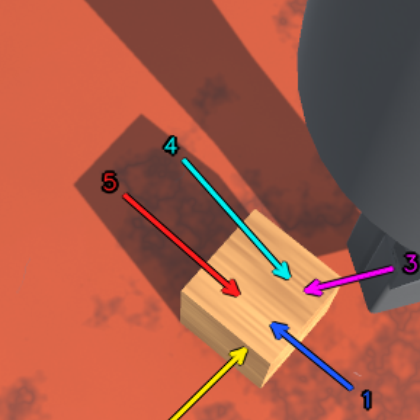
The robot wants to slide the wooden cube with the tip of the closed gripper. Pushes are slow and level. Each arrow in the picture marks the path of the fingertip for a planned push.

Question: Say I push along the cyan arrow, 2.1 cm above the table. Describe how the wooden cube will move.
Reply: It slides, and turns clockwise by about 45° (seen from above).
